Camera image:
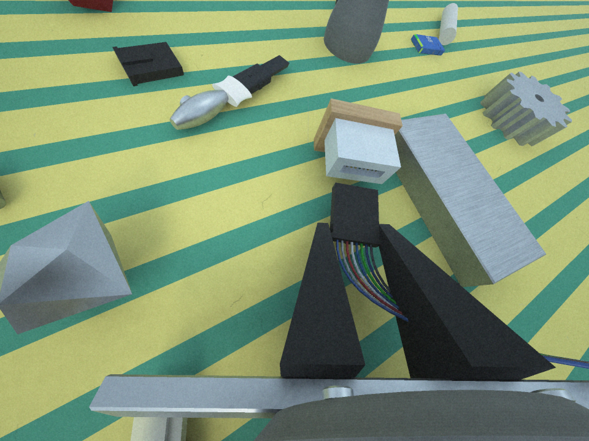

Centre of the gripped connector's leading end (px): [354, 188]
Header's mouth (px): [362, 171]
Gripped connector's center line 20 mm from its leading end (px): [354, 231]
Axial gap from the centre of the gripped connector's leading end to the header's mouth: 7 mm
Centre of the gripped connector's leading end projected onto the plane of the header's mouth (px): [353, 174]

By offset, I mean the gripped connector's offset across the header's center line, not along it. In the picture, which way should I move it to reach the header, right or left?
right

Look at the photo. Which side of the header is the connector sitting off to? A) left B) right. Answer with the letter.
A

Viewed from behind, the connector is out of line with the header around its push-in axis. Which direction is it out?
Counterclockwise

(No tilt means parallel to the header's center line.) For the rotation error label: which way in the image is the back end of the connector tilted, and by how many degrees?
Left, 5.5°

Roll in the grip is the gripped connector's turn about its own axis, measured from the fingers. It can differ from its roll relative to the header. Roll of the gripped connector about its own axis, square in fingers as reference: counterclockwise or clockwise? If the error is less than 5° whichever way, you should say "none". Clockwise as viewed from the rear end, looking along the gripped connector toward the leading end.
Clockwise
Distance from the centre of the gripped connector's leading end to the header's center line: 4 mm
